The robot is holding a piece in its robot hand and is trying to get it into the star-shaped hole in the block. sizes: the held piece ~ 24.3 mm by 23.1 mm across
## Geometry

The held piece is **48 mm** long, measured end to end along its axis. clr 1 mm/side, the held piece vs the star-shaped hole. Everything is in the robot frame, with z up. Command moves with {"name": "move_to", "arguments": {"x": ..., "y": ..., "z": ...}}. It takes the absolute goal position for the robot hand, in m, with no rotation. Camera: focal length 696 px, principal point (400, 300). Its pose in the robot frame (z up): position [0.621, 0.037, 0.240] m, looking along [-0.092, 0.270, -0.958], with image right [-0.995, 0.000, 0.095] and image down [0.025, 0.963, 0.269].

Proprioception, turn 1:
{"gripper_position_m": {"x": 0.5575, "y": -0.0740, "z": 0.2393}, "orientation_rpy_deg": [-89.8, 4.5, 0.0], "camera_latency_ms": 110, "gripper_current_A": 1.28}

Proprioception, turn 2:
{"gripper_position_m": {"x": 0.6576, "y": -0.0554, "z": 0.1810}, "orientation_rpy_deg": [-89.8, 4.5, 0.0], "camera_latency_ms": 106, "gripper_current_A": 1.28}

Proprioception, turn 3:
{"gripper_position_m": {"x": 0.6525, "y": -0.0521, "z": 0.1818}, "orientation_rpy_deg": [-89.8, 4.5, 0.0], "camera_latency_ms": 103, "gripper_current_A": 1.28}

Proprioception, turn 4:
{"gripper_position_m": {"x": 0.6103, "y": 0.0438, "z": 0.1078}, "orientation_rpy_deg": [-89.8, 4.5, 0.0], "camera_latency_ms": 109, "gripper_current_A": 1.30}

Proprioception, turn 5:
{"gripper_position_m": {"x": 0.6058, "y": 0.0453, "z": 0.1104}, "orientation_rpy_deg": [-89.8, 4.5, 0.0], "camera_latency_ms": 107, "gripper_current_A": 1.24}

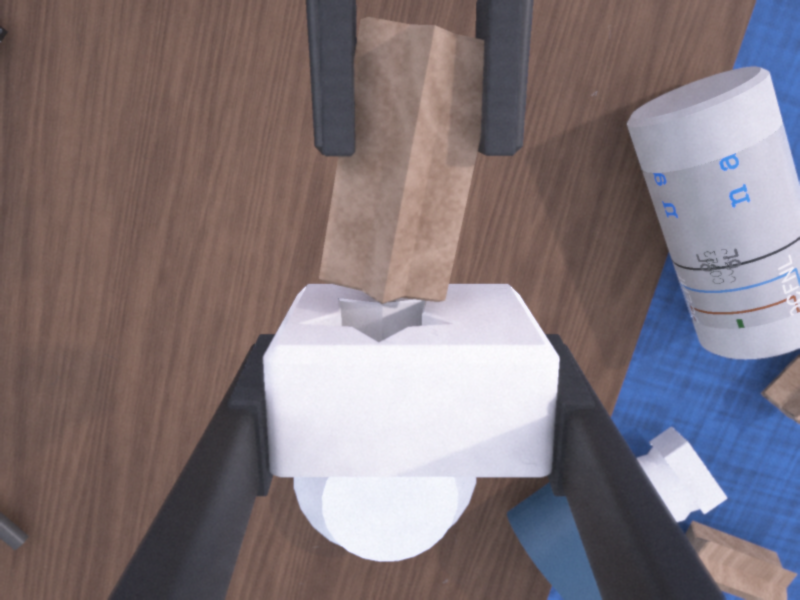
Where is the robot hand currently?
{"x": 0.6058, "y": 0.0453, "z": 0.1104}

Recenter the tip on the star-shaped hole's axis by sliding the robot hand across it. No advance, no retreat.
{"name": "move_to", "arguments": {"x": 0.6064, "y": 0.0453, "z": 0.1170}}

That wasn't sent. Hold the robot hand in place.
{"name": "move_to", "arguments": {"x": 0.6058, "y": 0.0453, "z": 0.1104}}

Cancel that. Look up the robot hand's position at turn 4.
{"x": 0.6103, "y": 0.0438, "z": 0.1078}
